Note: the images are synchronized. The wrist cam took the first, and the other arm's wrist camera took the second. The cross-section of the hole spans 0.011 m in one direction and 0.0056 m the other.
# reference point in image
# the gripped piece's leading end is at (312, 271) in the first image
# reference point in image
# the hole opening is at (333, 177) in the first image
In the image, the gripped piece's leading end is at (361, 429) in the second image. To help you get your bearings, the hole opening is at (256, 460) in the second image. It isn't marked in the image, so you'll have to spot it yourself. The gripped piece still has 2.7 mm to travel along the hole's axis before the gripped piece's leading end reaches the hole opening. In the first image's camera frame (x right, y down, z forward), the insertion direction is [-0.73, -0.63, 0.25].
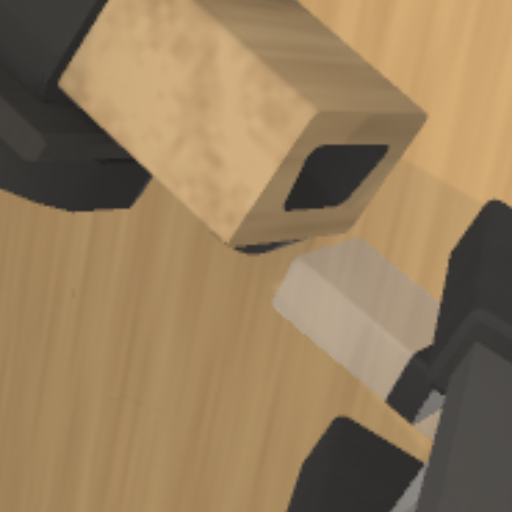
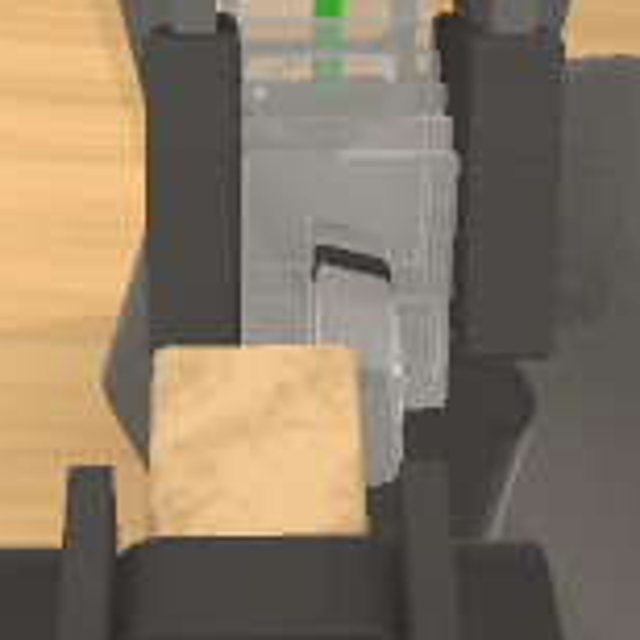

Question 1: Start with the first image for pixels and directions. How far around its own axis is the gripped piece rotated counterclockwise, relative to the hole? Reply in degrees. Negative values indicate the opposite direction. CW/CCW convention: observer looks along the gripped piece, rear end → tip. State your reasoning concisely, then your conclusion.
Across its tip, its midline runs from (295, 296) to (328, 245)
Matched to the hole, that would run from (295, 296) to (329, 245)
So it's rolled about 1° counterclockwise
So: 1
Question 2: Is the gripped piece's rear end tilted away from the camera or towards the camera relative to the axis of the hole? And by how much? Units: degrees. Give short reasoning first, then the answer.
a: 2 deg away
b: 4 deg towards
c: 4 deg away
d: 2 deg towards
Tip at (312, 271)
10 mm back along its center line: (420, 362)
If it were straight, that would be at (414, 366)
The difference has a component of 2.8 px away from the camera
At about 3.85 px/mm, that's 2.8 / 3.85 = 0.7 mm
Its rear end leans asin(0.7 / 10) = 4° that way, so its tip points towards the camera
So: c
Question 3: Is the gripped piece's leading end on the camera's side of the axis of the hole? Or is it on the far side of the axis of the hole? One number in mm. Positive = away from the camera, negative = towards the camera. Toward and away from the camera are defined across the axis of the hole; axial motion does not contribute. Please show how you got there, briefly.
The first image: tip at (312, 271), hole at (333, 177)
The second image: tip at (361, 429), hole at (256, 460)
Let g be the gap along the axis, d the offset away from the first image's camera, and s the offset downward in the first image
s ≈ 5.8 mm
In the first image it looks 3.3 mm out along the axis: 0.93 g + 0.37 d - 0.01 s = 3.3
In the second image it looks 1.7 mm out along the axis: 0.65 g - 0.71 d + 0.29 s = 1.7
Solving: g = 2.7 mm, d = 2.4 mm
So: 2.4
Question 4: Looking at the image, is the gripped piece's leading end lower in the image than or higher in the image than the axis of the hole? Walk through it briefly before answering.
Tip at (312, 271), hole at (333, 177)
Gap along the axis ≈ 2.7 mm
Pushed straight in, it lands at (285, 246)
Its miss has a component of 83.9 px down in the image
Scale that way ≈ 14.55 px/mm
Offset = 83.9 / 14.55 = 5.8 mm
So: lower
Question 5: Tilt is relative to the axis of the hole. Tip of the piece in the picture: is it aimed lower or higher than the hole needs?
lower
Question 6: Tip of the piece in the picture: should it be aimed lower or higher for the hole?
higher
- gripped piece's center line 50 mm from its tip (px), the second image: (321, 54)
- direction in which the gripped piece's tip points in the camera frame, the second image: [0.01, 0.60, -0.80]
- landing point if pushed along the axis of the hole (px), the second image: (363, 458)
